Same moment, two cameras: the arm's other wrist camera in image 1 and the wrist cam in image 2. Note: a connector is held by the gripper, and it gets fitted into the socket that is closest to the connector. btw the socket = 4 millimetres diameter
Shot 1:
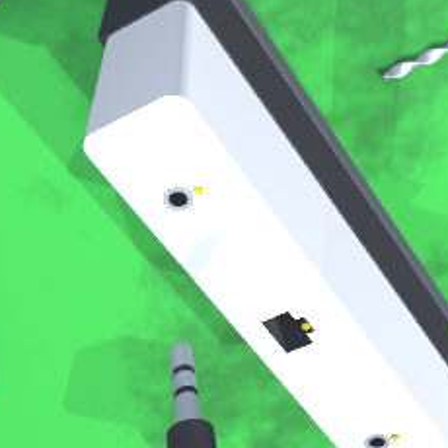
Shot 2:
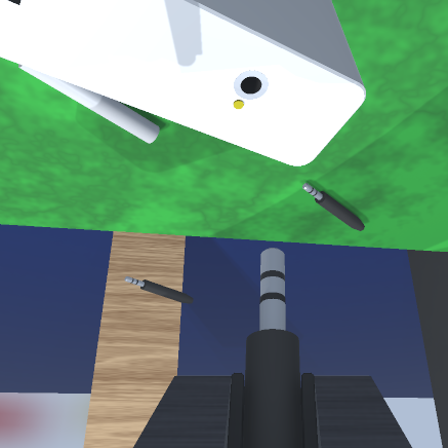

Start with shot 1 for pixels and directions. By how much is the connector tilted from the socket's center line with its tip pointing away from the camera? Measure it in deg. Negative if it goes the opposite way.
-0.7
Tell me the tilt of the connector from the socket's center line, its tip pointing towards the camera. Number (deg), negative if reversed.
0.7
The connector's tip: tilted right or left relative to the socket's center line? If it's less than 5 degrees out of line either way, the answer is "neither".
left
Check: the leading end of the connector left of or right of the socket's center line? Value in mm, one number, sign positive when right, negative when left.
1.7
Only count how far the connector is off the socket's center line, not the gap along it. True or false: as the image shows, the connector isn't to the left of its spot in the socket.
True
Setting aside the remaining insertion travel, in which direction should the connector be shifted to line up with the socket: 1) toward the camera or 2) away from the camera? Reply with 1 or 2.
2
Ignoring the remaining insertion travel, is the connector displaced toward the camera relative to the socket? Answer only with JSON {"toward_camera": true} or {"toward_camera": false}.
{"toward_camera": true}
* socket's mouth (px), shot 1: [178, 199]
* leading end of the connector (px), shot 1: [180, 348]
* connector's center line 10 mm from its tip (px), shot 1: [187, 407]
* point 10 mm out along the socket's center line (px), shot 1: [176, 235]
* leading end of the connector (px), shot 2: [272, 252]
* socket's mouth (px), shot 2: [251, 85]
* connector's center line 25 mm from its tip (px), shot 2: [272, 426]
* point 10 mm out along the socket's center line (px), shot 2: [256, 120]
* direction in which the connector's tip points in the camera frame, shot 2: [0.00, -0.79, 0.61]
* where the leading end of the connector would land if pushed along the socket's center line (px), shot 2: [248, 98]
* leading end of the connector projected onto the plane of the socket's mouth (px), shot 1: [186, 190]
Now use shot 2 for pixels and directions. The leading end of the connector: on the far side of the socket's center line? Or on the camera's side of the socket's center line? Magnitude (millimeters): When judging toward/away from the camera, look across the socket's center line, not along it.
far side, 2.8 mm
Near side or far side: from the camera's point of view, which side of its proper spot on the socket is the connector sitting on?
Far side
